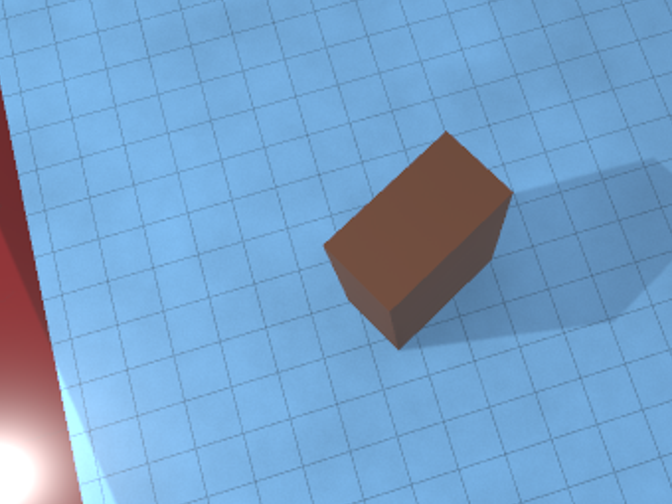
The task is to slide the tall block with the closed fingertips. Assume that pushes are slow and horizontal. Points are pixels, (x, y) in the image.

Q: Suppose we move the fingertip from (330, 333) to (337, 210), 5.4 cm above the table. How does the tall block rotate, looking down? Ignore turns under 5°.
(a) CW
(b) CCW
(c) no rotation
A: a
